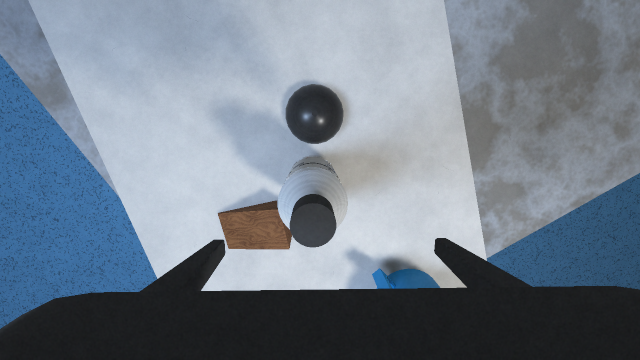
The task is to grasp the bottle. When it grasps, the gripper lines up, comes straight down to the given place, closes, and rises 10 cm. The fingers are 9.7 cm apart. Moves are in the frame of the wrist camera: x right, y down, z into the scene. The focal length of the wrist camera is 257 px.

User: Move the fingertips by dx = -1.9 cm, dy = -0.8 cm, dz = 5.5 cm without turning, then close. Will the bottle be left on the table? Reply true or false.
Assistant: false

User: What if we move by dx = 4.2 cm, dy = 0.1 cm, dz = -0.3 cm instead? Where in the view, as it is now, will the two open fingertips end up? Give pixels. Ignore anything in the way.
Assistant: (317, 251) and (530, 249)

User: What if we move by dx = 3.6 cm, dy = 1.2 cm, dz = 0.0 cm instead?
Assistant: (304, 272) and (512, 270)

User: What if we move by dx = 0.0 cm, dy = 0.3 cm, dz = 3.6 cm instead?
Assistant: (247, 236) and (408, 235)

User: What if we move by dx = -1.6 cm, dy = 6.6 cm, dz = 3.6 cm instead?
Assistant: (219, 341) and (381, 338)

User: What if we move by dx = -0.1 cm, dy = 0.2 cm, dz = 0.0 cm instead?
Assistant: (222, 251) and (431, 249)

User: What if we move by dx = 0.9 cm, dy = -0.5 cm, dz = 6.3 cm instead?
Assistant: (270, 215) and (407, 215)

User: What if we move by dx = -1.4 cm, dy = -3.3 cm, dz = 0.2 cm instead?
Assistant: (196, 175) and (404, 175)

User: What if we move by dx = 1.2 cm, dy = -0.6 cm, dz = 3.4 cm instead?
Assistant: (266, 222) and (428, 221)
